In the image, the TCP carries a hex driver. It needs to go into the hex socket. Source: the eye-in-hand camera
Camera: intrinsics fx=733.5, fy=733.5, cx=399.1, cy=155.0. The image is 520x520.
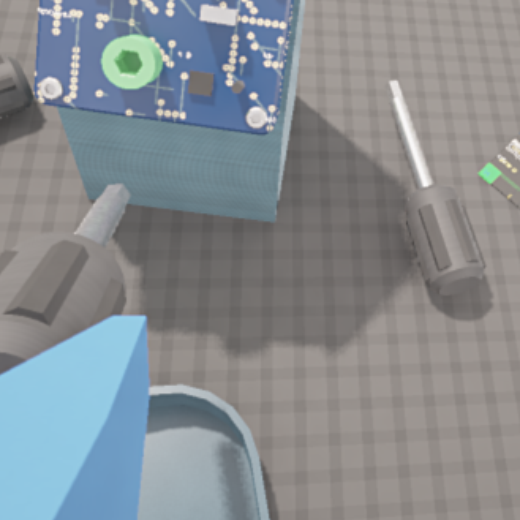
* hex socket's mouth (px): (128,63)
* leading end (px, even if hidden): (117,195)
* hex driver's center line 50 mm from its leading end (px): (75,265)
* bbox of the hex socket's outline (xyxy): [114, 50, 142, 76]
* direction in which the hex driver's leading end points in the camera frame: [-0.20, -0.23, 0.95]
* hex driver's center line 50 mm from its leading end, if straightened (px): (47,262)
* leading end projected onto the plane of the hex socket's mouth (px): (134,178)

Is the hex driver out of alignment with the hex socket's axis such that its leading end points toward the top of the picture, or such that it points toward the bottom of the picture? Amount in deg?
up, 1°

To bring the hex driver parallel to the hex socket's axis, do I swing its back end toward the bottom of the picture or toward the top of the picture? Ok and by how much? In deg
up, 1°

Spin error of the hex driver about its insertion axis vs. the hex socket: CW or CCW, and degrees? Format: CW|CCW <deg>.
CCW 9

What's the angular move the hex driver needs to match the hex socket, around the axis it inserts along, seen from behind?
9 degrees clockwise

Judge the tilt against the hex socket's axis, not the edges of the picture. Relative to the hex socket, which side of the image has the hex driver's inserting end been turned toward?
Left

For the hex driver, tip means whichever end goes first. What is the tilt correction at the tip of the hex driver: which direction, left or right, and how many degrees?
Right, 6°

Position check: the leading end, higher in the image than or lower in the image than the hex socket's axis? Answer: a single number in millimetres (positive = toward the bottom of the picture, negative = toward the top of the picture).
33.5

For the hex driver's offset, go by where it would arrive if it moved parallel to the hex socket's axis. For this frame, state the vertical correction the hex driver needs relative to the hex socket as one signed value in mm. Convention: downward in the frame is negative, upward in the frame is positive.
+33.5 mm
